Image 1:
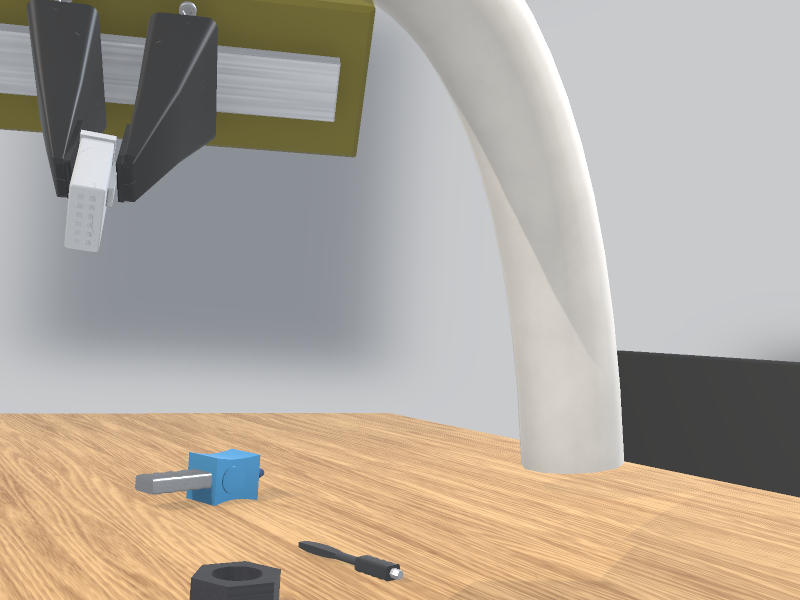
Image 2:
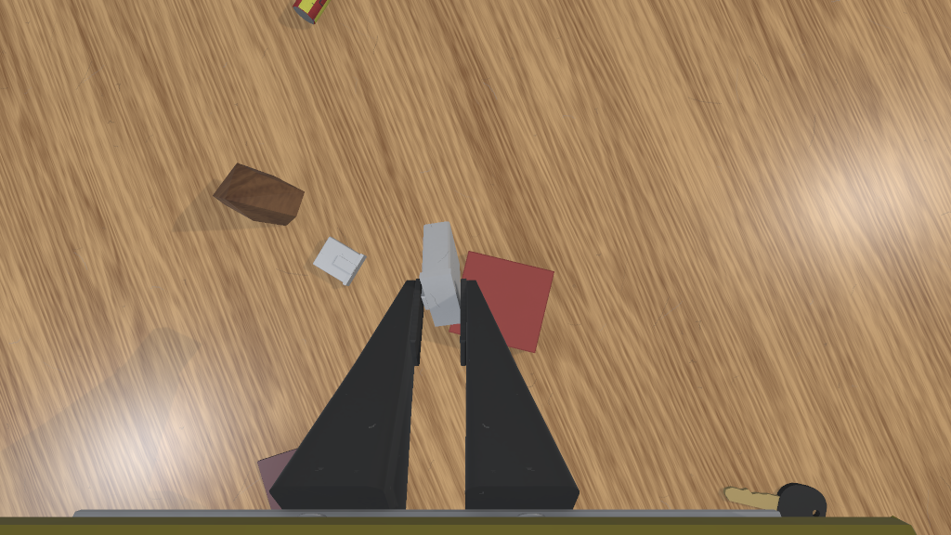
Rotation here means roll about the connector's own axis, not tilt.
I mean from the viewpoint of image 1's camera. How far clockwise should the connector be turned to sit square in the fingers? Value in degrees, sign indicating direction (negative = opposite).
-9

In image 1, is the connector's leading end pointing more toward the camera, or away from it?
Toward

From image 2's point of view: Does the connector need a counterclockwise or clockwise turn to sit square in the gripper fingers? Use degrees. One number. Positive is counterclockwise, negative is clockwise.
-9
